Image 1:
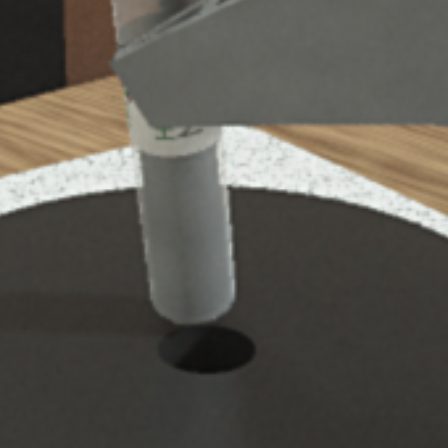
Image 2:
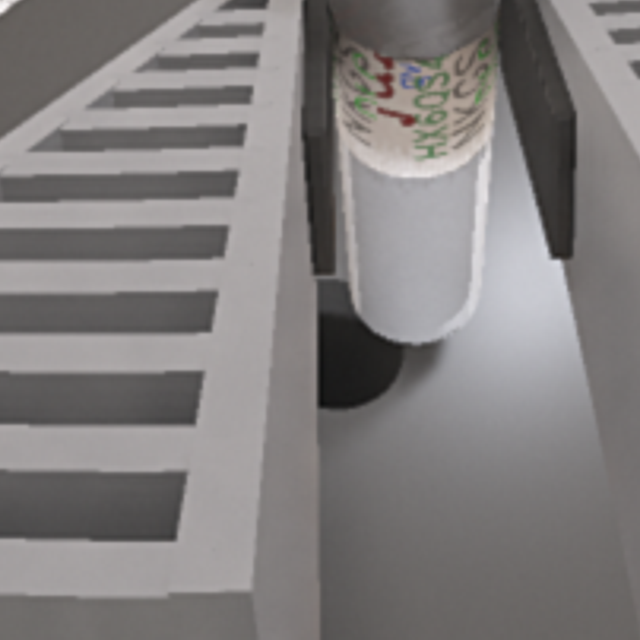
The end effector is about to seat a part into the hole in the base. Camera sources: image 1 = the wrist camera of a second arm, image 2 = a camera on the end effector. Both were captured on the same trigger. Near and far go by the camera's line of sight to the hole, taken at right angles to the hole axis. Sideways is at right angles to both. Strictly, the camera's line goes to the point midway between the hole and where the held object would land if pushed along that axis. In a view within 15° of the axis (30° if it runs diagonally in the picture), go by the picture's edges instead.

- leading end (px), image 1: (193,299)
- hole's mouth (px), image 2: (331,342)
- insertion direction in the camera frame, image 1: [-0.01, 0.82, 0.57]
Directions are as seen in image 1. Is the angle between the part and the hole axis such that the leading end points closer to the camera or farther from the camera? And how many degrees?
13° farther
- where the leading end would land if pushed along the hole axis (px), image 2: (407,306)
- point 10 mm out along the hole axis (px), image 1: (207,294)
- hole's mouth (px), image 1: (206,348)
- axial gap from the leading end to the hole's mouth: 0.39 cm
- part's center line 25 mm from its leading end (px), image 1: (181,178)
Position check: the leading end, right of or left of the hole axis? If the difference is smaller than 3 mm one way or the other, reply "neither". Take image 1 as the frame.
neither
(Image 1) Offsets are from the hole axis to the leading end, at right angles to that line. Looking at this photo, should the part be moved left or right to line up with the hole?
It should be moved right.
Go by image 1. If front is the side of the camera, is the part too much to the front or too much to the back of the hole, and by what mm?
Too much to the back, 9.9 mm.
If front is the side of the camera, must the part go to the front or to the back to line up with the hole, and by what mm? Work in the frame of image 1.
To the front, 9.9 mm.
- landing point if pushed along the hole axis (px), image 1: (193,319)
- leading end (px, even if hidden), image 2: (415,290)
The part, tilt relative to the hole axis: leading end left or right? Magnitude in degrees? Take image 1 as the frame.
5° right
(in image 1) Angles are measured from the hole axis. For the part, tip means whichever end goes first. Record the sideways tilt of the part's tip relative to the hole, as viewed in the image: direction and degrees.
Right, 5°
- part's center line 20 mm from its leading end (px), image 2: (415,194)
